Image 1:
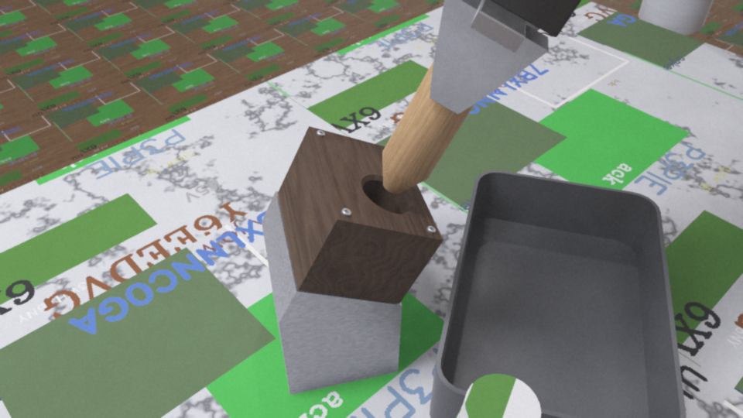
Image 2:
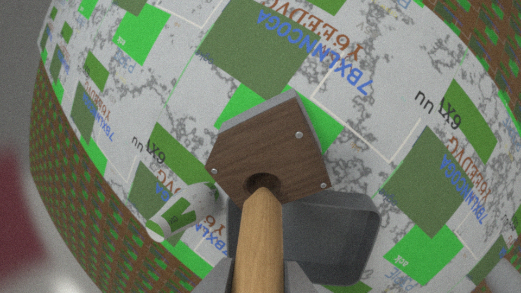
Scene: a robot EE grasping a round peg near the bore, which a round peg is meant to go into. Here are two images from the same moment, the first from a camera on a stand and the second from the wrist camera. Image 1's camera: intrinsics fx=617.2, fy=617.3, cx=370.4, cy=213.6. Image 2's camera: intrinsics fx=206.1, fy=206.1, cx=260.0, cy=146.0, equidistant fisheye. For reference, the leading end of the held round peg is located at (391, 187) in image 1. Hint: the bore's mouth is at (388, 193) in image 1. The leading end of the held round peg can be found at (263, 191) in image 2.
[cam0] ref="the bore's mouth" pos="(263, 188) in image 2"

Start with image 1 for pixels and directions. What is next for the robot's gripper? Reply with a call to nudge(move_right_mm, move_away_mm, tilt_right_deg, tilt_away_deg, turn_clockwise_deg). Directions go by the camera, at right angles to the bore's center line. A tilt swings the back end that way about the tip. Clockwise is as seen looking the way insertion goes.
nudge(0.0, 0.0, 0, 0, 0)
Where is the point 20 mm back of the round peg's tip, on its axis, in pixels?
(410, 156)
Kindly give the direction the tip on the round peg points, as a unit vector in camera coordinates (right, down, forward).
[-0.43, 0.73, 0.53]
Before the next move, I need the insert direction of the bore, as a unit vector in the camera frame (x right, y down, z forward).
[-0.43, 0.73, 0.53]
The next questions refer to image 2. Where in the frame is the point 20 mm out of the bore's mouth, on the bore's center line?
(262, 209)
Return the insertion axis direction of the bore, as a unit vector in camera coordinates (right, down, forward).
[0.05, -0.53, 0.84]
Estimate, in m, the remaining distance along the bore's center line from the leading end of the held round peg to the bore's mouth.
0.004 m
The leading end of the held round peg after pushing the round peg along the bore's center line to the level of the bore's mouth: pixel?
(263, 188)
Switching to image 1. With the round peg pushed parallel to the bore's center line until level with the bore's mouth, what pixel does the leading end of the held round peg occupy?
(388, 193)
